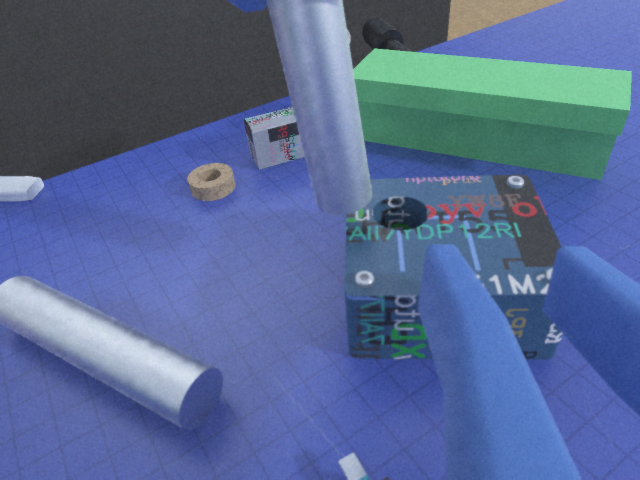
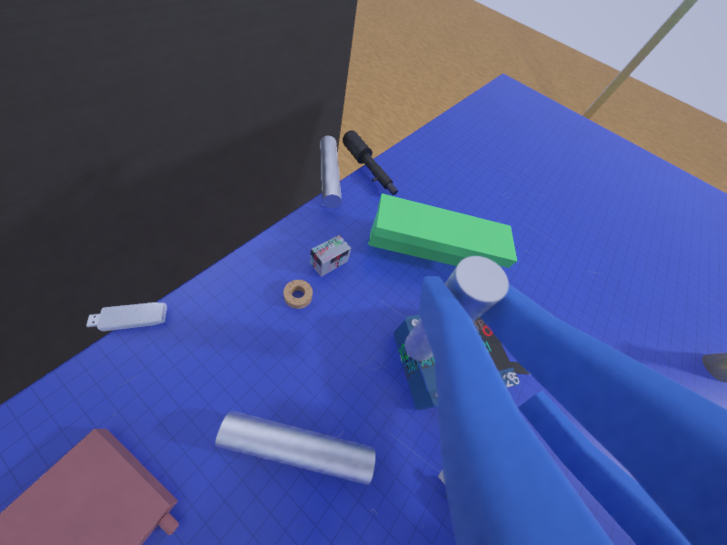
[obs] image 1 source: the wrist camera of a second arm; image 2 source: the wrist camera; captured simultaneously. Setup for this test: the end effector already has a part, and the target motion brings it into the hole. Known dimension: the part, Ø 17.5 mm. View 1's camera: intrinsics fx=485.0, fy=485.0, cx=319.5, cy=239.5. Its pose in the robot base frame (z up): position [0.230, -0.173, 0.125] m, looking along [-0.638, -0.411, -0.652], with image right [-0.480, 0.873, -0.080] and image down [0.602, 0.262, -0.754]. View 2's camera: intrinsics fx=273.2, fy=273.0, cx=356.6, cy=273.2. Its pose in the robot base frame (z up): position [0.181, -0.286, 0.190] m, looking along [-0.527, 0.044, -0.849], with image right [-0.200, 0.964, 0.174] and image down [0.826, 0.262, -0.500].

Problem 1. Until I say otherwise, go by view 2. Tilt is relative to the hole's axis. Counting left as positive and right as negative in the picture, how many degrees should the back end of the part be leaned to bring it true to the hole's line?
-7°
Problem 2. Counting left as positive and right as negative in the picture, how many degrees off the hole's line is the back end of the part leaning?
7°
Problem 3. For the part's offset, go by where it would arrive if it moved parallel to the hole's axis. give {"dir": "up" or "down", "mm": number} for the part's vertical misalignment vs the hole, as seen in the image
{"dir": "down", "mm": 6.2}
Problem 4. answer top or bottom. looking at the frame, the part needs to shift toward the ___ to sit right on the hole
top
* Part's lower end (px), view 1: [344, 198]
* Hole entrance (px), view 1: [400, 212]
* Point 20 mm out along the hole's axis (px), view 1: [402, 158]
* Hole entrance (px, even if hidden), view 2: [438, 341]
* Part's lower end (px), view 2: [419, 346]
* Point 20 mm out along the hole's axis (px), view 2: [452, 331]
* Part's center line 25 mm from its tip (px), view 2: [431, 332]
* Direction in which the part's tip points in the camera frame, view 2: [-0.06, 0.50, 0.86]
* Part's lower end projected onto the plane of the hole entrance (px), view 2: [414, 349]
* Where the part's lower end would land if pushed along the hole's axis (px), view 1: [345, 218]
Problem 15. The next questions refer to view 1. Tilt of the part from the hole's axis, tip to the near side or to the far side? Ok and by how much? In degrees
1° to the near side
